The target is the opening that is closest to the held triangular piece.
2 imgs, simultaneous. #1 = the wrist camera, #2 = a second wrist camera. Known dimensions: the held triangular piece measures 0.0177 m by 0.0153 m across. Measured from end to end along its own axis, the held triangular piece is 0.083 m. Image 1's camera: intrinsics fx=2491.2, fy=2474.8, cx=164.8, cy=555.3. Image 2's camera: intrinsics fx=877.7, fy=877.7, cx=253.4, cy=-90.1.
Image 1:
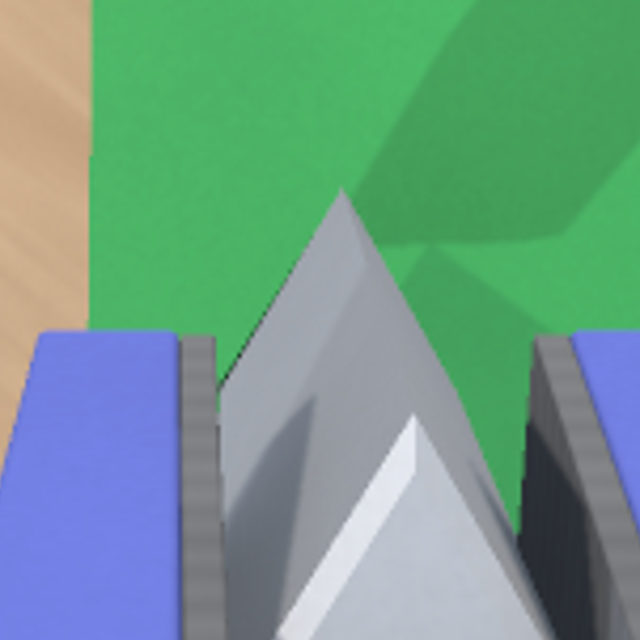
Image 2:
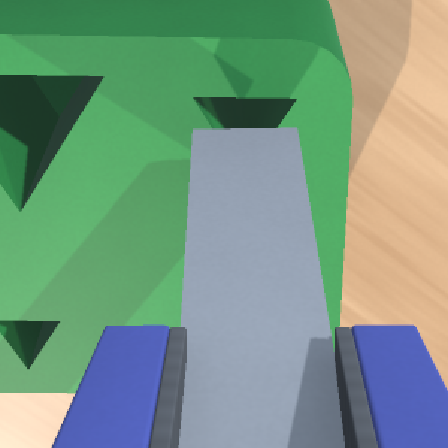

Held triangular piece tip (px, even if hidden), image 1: (339, 321)
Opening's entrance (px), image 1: (335, 329)
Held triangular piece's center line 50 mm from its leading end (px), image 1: (372, 475)
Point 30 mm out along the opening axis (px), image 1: (359, 414)
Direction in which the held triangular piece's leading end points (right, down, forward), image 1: [0.03, -0.26, 0.96]
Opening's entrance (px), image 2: (244, 125)
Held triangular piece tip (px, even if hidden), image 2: (244, 151)
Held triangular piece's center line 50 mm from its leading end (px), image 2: (255, 381)
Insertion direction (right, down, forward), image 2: [-0.02, -0.26, 0.97]
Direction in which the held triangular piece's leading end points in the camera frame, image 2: [-0.04, -0.27, 0.96]
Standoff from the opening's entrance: 6.1 mm
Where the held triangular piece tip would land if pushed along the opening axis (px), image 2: (244, 133)
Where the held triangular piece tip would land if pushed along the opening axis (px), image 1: (334, 307)
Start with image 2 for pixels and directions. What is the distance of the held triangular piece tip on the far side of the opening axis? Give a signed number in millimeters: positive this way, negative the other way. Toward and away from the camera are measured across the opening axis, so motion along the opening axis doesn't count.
+1.7
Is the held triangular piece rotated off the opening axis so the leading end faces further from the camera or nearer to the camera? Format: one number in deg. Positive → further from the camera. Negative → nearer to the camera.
-1
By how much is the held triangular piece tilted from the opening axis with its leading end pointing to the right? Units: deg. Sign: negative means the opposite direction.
-1
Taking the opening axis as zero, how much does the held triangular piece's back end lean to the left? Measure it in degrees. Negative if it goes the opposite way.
-1
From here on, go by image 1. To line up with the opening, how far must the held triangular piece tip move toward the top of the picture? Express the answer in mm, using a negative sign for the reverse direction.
-1.7
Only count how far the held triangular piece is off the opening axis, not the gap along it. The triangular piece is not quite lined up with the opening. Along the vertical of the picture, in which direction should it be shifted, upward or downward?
Downward
